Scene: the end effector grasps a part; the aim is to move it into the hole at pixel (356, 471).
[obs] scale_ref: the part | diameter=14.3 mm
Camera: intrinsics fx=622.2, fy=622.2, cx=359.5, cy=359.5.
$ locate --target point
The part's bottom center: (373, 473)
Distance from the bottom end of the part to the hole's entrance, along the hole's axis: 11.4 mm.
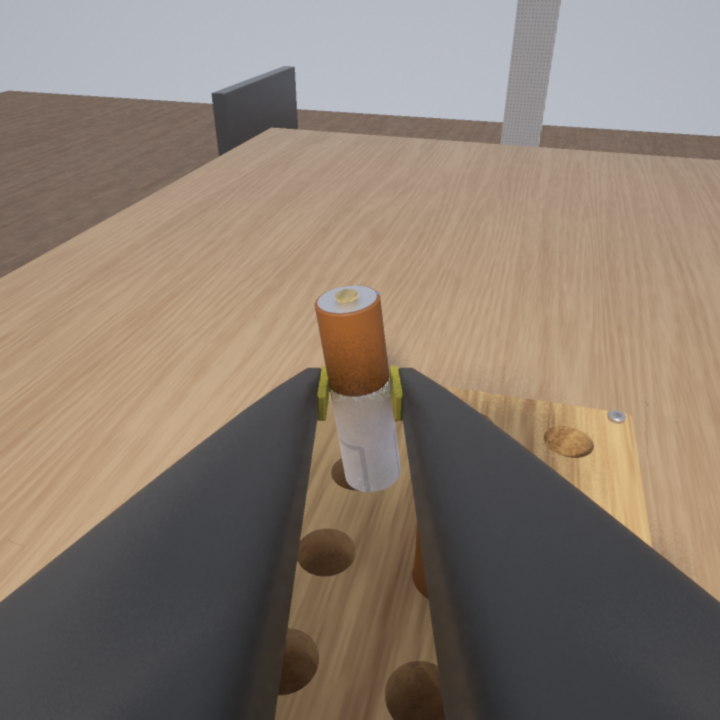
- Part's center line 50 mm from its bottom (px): (347, 298)
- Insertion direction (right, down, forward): [0.00, 0.84, 0.55]
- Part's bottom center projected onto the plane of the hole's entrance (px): (372, 505)
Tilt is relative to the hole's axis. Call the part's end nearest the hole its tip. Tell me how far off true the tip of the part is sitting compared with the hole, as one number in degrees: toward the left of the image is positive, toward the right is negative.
-7°
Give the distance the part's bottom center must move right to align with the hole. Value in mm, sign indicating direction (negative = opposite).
-4.4
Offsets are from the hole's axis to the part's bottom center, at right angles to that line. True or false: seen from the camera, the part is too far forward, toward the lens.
True
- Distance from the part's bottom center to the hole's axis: 13.4 mm
